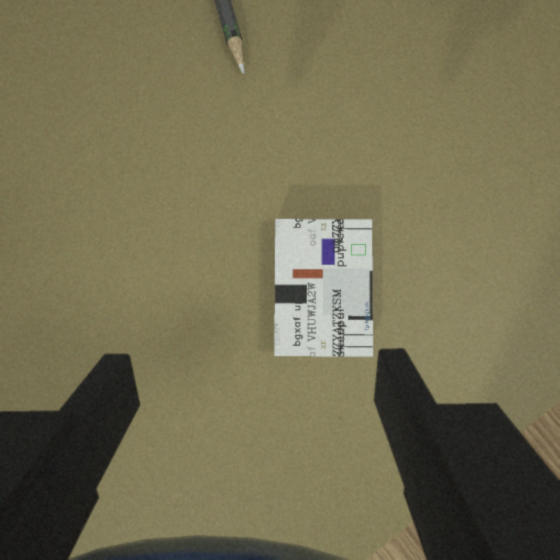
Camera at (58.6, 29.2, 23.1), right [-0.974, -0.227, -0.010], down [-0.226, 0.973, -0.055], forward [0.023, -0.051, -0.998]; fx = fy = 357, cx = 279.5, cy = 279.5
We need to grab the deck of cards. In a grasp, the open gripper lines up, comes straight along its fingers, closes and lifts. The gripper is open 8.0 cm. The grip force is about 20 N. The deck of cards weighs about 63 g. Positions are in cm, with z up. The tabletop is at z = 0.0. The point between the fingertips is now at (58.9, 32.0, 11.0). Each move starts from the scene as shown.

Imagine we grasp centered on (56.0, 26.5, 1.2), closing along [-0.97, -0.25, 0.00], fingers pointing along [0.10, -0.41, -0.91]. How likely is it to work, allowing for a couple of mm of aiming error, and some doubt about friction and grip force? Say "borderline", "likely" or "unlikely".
likely

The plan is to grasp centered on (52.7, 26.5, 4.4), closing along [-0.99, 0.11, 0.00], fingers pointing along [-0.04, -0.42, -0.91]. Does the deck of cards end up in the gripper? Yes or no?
No

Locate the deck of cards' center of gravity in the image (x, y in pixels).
(322, 287)
